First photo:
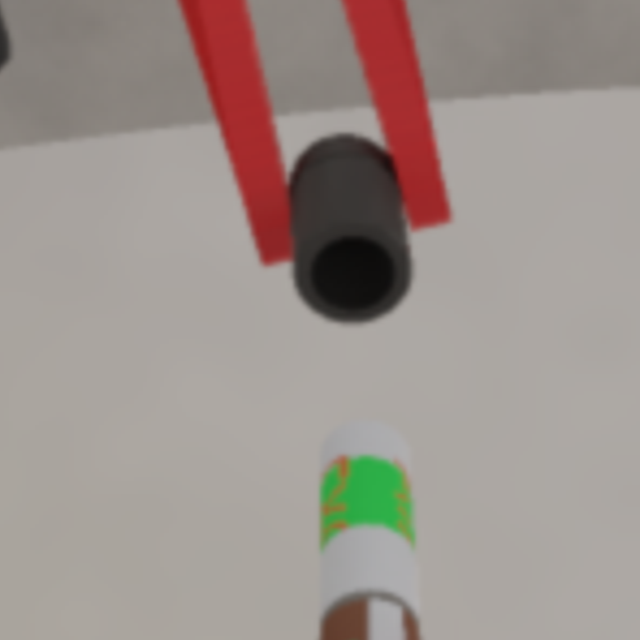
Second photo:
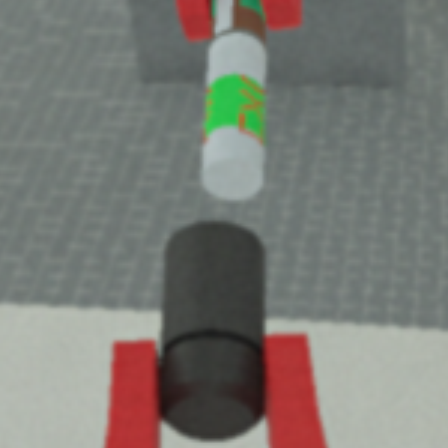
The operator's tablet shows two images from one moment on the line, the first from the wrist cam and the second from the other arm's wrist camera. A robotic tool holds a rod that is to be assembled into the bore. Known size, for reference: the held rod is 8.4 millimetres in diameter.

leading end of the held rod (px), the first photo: (364, 456)
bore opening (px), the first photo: (352, 273)
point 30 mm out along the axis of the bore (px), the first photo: (367, 429)
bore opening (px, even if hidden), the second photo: (215, 250)
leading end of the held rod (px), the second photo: (232, 179)
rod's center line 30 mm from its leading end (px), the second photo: (237, 37)
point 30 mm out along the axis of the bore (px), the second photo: (217, 82)
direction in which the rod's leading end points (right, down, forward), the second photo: [-0.12, 0.86, -0.50]
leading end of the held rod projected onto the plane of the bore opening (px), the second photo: (231, 296)
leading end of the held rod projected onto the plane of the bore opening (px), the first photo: (355, 352)
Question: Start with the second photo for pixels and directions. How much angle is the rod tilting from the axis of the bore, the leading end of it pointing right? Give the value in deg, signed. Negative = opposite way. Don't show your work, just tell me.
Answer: -2
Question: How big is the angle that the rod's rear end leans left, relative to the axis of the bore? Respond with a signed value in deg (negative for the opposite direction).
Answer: -2
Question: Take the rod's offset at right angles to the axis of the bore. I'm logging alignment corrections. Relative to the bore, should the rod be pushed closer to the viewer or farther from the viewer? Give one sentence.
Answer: It should be pushed closer to the viewer.
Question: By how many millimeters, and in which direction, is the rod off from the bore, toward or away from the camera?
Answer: 9.0 mm away from the camera
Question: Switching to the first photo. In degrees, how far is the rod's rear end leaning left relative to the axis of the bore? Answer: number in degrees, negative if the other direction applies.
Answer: 2
